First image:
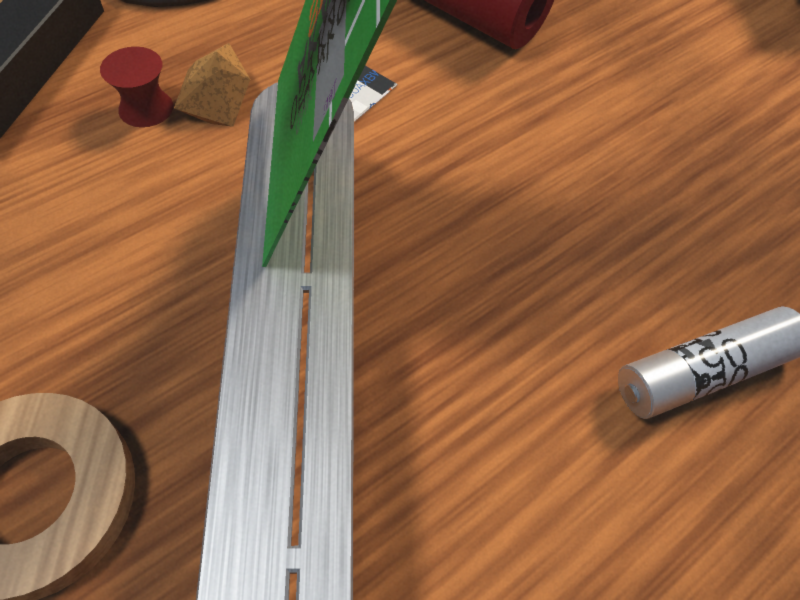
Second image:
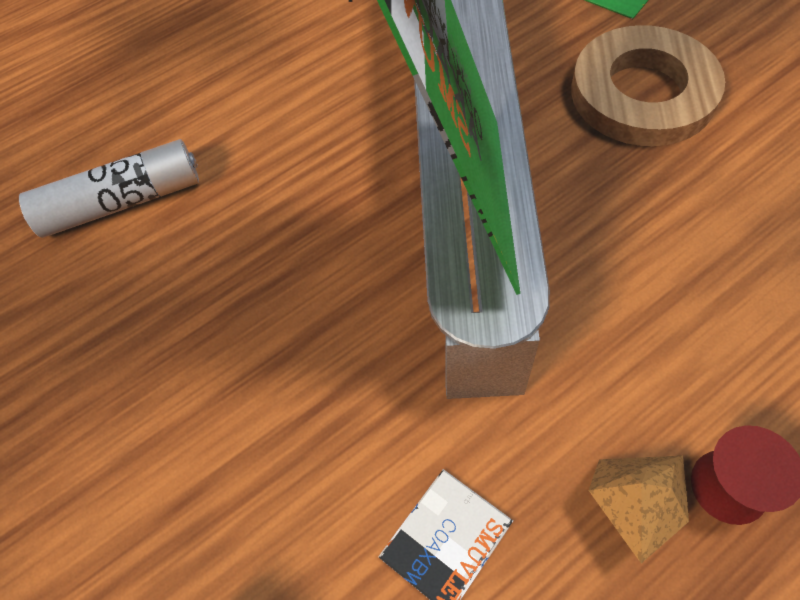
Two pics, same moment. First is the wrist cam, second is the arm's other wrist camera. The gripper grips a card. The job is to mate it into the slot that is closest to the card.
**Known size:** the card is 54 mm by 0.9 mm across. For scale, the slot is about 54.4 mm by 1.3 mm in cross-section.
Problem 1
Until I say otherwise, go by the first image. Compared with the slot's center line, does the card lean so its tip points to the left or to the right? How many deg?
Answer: Left, 18 degrees
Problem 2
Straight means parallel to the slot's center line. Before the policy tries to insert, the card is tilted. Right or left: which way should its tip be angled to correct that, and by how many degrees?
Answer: Right, 18 degrees
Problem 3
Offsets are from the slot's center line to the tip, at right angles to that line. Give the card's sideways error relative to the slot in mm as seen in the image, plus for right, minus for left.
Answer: -8.9 mm
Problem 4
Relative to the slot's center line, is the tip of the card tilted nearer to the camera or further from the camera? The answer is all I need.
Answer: Further
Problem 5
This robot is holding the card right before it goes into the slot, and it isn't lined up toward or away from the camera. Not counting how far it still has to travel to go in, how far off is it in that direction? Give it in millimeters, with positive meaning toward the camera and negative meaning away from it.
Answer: -1.7 mm
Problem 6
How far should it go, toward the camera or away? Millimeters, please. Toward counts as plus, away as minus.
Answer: +1.7 mm
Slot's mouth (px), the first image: (310, 178)
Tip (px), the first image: (272, 167)
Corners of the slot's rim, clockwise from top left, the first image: (311, 102), (316, 102), (309, 267), (303, 267)
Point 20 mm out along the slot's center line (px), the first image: (305, 117)
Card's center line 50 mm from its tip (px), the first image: (334, 11)
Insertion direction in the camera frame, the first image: [-0.05, 0.51, 0.86]
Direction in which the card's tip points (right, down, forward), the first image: [-0.38, 0.39, 0.84]
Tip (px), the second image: (506, 200)
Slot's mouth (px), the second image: (466, 209)
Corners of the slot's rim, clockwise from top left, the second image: (455, 127), (460, 126), (479, 306), (473, 306)
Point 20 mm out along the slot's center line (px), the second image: (469, 152)
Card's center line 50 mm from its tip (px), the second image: (430, 18)
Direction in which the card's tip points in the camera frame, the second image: [0.39, 0.53, 0.76]
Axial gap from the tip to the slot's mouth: 3.1 mm
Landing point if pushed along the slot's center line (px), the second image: (505, 208)
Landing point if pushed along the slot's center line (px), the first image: (273, 176)
